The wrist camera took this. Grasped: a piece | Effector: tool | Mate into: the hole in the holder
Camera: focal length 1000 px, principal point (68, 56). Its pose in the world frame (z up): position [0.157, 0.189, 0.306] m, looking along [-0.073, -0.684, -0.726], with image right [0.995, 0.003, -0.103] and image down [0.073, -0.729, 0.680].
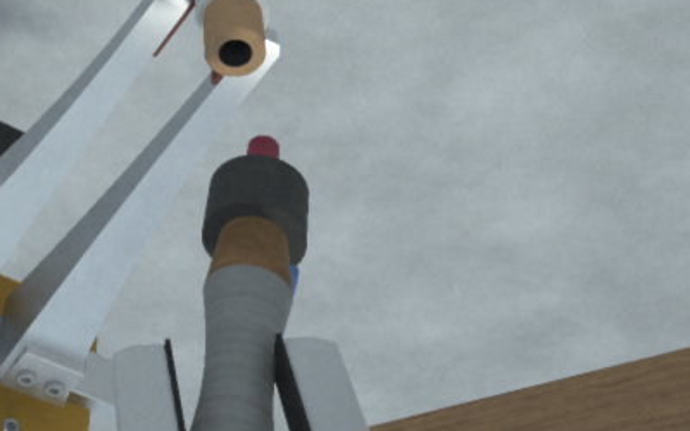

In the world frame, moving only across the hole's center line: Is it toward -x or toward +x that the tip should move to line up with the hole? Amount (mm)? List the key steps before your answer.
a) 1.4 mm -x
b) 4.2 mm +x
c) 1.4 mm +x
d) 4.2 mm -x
Move to the right ≈ -3.4 mm, along [0.98, 0.18, -0.04]
Move away from the viewer ≈ -4.4 mm, along [0.19, -0.97, 0.13]
x: -3.4 × 0.98 + -4.4 × 0.19 = -4.2 mm
Answer: d
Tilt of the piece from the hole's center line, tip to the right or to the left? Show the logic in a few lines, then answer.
Tip at (263, 146)
50 mm back along its center line: (235, 403)
If it were straight, that would be at (290, 410)
The difference has a component of 53.9 px to the left
At about 8.25 px/mm, that's 53.9 / 8.25 = 6.5 mm
Its tail end leans asin(6.5 / 50) = 7° that way, so its tip points to the right
Answer: Right
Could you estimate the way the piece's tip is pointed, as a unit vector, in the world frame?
[0.12, -0.13, -0.98]
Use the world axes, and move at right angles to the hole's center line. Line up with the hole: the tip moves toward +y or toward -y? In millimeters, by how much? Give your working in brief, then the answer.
Move to the right ≈ -3.4 mm, along [0.98, 0.18, -0.04]
Move away from the viewer ≈ -4.4 mm, along [0.19, -0.97, 0.13]
y: -3.4 × 0.18 + -4.4 × -0.97 = 3.7 mm
Answer: 3.7 mm +y
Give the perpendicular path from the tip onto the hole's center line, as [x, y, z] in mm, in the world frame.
[-4.1, 3.7, -0.5]
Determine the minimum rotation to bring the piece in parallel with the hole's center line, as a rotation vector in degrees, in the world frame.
[0, 8, -1]
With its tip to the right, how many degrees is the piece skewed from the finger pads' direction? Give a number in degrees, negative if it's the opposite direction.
15
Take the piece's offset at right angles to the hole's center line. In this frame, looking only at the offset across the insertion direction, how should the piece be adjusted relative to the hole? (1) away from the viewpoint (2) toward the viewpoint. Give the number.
2
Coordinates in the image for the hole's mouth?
(235, 53)
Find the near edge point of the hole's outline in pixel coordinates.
(234, 39)
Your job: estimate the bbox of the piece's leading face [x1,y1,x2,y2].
[247, 134, 279, 158]
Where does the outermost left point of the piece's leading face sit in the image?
(247, 146)
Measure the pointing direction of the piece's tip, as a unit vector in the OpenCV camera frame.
[0.22, -0.56, 0.80]
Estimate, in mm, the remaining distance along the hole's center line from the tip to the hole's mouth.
20.9 mm
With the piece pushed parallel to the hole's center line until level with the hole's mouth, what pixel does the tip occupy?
(256, 71)
